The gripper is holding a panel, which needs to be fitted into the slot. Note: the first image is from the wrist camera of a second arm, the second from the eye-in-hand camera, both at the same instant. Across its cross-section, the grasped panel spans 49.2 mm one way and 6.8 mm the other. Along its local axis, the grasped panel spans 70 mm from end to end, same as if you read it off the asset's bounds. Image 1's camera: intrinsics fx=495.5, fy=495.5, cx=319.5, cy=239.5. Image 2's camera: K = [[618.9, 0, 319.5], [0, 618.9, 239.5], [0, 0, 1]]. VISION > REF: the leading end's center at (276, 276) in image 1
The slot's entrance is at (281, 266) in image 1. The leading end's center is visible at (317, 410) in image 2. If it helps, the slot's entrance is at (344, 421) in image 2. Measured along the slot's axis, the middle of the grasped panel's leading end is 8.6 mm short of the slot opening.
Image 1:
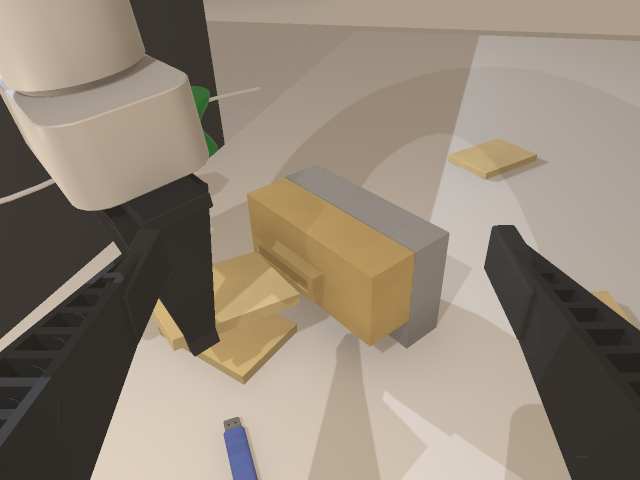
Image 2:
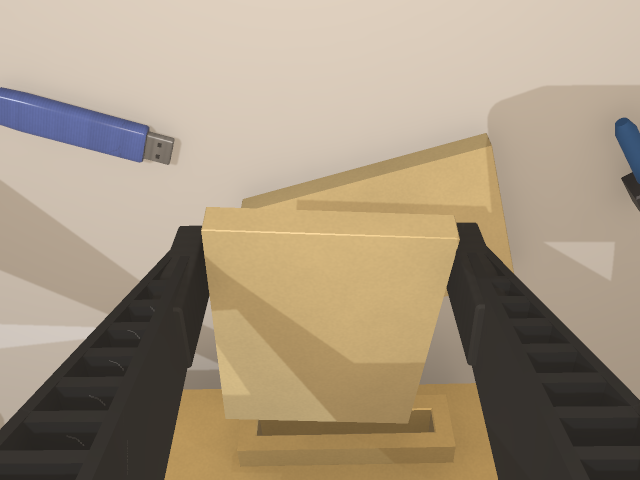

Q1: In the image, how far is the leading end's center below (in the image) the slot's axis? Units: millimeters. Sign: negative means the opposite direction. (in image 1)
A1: 3.4
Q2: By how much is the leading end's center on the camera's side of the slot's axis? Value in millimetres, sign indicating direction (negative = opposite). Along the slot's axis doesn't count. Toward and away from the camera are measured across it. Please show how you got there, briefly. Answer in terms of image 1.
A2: Image 1: leading end at (276, 276), slot at (281, 266)
Image 2: leading end at (317, 410), slot at (344, 421)
Let g be the gap along the axis, d the offset away from image 1's camera, and s the offset downward in image 1
s ≈ 3.4 mm
In image 1 it looks 4.8 mm out along the axis: 0.9 g + 0.43 d = 4.8
In image 2 it looks -7.5 mm across the axis (right is positive): 0.73 d - 0.68 s = -7.5
Solving: g = 8.7 mm, d = -7.1 mm
Final answer: 7.1
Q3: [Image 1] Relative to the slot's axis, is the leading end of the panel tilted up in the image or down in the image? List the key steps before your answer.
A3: Leading end at (276, 276)
50 mm back along its center line: (193, 303)
If it were straight, that would be at (198, 316)
The difference has a component of 13.2 px up in the image
At about 1.91 px/mm, that's 13.2 / 1.91 = 6.9 mm
Its back end leans asin(6.9 / 50) = 8° that way, so its leading end points down in the image
Final answer: down
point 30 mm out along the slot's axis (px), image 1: (238, 288)
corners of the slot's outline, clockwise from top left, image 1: (257, 244), (307, 282), (307, 292), (258, 253)
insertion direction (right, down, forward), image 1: [0.77, -0.38, 0.51]
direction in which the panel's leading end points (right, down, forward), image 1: [0.82, -0.25, 0.51]
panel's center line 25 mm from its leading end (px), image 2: (321, 357)
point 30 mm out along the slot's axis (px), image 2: (343, 350)
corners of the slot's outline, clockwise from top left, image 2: (258, 412), (431, 409), (434, 431), (256, 434)
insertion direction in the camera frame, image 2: [0.04, 0.79, 0.62]
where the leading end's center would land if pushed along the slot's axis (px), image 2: (318, 429)
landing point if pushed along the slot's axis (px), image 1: (288, 269)
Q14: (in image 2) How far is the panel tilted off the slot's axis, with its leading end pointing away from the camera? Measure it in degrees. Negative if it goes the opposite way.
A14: 7
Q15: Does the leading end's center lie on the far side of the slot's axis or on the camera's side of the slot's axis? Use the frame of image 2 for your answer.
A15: camera's side
